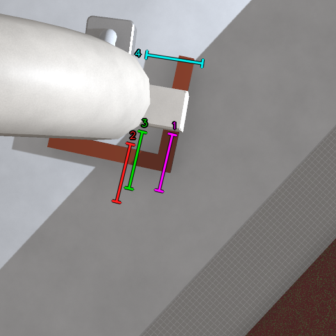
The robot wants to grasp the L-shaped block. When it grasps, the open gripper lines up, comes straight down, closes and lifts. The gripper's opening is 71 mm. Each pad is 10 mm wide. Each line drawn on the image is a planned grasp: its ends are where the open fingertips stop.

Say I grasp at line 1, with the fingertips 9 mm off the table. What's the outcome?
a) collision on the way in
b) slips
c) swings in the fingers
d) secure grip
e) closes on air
a
